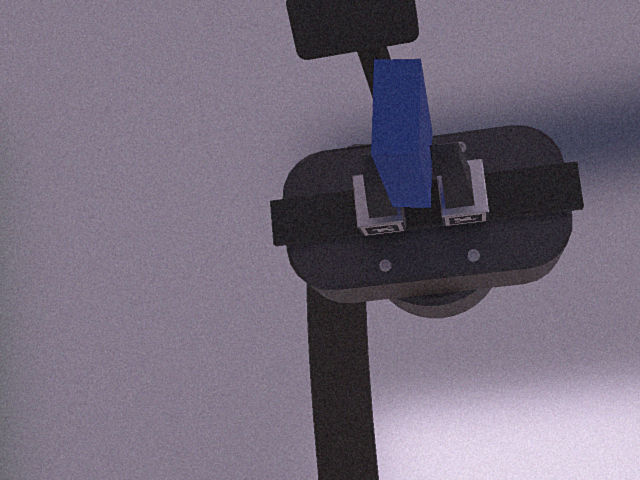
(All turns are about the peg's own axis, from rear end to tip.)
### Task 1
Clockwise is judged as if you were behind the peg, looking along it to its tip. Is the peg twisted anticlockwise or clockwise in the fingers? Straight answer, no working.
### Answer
anticlockwise
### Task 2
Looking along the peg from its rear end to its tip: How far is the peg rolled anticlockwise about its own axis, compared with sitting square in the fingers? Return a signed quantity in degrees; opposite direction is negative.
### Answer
8
